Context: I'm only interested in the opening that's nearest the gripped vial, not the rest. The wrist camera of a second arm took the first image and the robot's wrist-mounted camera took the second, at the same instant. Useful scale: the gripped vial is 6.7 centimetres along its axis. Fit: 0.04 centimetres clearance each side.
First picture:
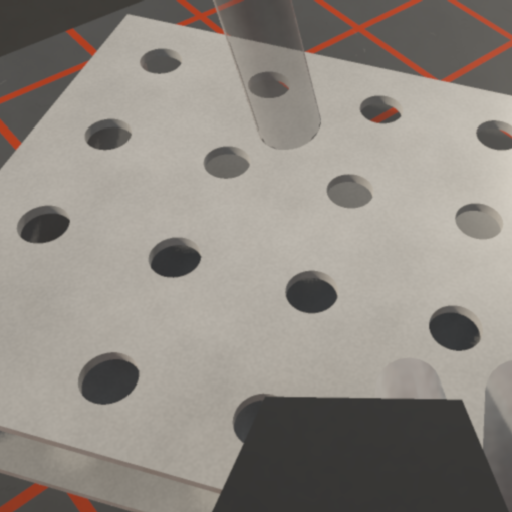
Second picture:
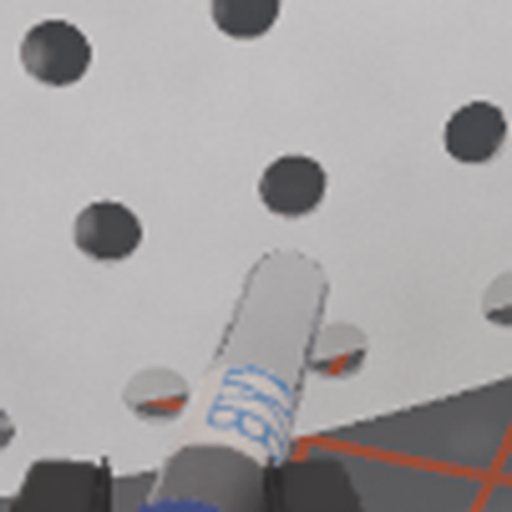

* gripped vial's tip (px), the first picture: (291, 130)
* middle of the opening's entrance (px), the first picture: (312, 291)
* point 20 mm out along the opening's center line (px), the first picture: (312, 233)
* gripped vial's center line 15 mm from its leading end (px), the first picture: (269, 56)
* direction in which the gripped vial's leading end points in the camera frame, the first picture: [0.17, 0.63, 0.76]
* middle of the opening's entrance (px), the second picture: (293, 187)
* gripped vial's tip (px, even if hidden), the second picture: (287, 285)
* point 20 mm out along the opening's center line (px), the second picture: (304, 224)
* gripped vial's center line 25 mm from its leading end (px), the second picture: (257, 373)
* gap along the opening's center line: 45 mm
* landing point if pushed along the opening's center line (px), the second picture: (266, 188)
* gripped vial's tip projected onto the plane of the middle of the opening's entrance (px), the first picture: (294, 283)
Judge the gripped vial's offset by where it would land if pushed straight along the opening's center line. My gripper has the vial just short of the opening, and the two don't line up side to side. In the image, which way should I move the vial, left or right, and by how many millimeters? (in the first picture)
Right, 4 mm
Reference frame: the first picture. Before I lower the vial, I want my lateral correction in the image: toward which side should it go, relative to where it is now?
The right.
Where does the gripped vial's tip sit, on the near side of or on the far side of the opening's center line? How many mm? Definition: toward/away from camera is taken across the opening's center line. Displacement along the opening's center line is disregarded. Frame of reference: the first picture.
far side, 2 mm
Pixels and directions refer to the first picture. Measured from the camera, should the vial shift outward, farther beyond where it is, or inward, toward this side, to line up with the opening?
Inward
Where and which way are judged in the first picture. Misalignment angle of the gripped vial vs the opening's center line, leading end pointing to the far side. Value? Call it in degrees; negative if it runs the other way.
-4
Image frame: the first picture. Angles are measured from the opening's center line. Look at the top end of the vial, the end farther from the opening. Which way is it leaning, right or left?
Left
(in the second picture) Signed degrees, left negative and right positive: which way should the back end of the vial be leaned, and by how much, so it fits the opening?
+13°
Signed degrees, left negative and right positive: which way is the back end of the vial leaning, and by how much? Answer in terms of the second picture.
-13°
